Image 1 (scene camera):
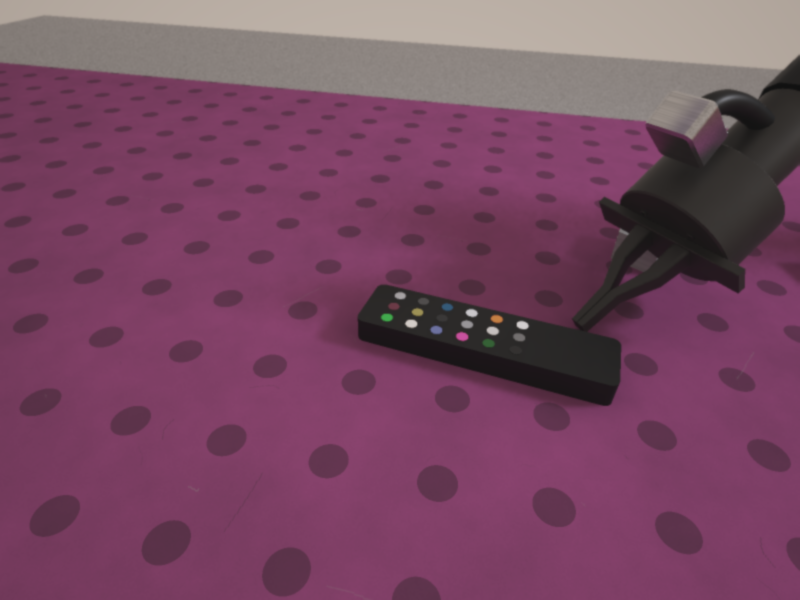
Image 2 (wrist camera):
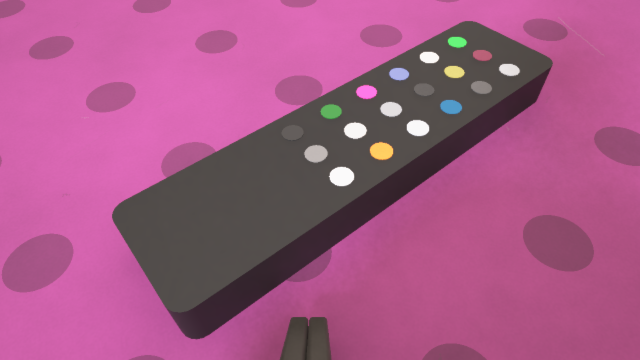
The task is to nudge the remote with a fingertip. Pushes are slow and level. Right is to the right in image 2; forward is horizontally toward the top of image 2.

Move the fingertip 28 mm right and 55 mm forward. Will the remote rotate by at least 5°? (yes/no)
no

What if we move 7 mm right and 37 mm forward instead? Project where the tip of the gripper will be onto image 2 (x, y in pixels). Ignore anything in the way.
[335, 216]
